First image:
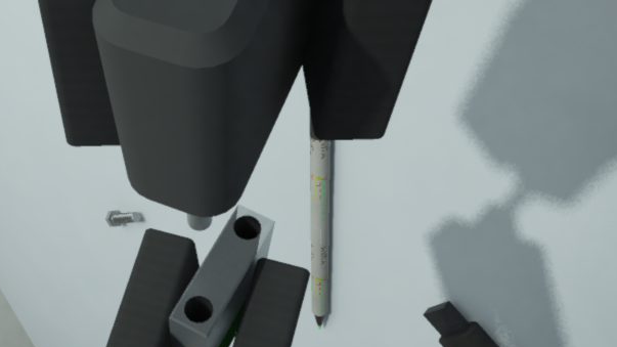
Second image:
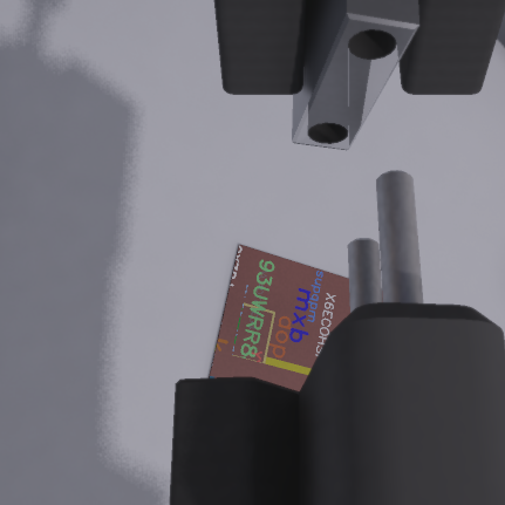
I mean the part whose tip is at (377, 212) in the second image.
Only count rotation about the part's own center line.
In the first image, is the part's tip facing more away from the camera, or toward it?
away
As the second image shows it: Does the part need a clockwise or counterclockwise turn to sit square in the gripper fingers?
counterclockwise
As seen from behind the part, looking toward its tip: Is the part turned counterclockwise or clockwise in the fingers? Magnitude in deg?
25 deg clockwise
